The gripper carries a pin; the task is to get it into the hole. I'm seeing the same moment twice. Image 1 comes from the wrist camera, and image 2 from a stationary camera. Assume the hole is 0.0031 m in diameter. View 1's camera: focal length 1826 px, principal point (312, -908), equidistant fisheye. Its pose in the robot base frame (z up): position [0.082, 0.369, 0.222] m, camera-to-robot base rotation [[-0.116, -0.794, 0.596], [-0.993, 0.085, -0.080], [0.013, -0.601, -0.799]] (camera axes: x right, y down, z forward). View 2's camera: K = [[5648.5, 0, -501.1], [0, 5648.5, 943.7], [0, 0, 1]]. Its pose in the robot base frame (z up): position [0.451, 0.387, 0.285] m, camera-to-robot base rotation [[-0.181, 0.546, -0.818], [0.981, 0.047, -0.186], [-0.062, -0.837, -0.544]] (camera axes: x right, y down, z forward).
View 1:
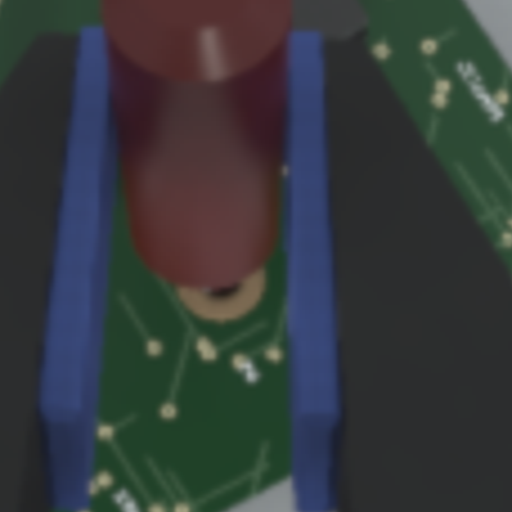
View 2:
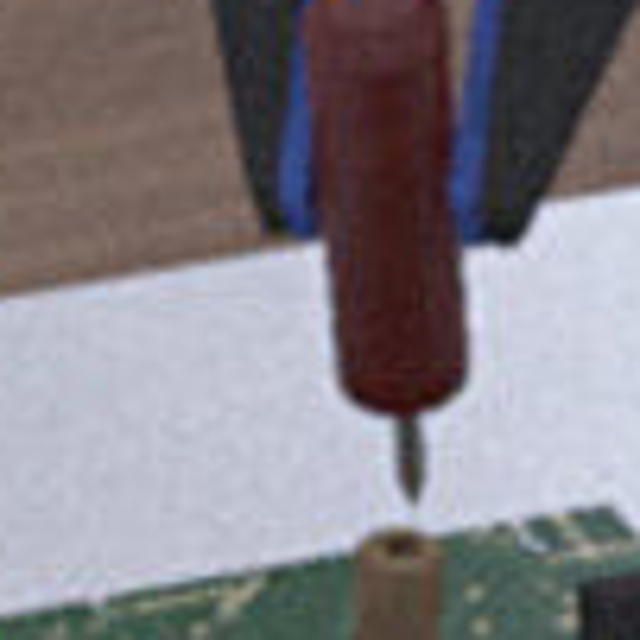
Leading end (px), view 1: (206, 290)
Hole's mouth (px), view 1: (219, 279)
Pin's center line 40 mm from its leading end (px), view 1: (198, 65)
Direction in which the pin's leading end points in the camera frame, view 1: [-0.04, 0.83, 0.55]
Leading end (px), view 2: (414, 507)
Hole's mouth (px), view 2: (399, 544)
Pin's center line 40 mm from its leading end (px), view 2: (382, 111)
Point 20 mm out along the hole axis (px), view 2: (406, 301)
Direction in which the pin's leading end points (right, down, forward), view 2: [0.18, 0.61, 0.77]
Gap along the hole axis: 2.7 mm
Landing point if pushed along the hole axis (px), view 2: (413, 539)
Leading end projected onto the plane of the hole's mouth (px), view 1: (208, 290)
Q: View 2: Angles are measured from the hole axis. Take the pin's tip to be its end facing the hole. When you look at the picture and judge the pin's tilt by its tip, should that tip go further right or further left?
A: The tip should go further left.
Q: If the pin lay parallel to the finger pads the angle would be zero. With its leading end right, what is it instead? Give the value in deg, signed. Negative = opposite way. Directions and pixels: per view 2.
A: 0
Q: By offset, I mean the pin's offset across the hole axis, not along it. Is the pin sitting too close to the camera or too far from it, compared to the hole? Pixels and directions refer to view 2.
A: Too far
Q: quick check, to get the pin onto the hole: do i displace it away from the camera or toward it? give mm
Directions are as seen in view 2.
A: toward the camera, 0.8 mm
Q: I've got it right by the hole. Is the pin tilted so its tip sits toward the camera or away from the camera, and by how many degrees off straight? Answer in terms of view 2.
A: Tip away from the camera, 19°
